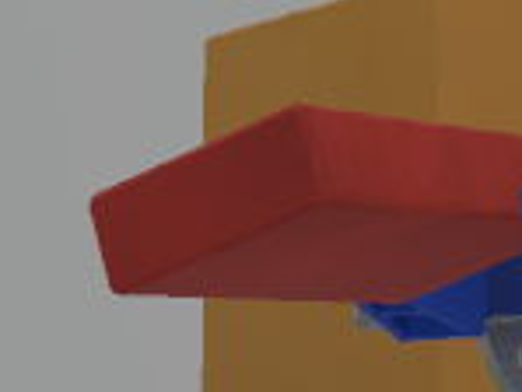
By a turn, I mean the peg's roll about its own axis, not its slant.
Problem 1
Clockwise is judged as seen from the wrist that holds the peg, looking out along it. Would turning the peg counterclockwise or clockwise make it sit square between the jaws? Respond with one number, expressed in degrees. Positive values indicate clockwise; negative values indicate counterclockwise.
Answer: -17
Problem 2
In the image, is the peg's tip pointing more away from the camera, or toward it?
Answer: toward
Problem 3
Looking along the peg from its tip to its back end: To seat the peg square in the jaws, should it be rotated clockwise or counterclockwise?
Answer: clockwise
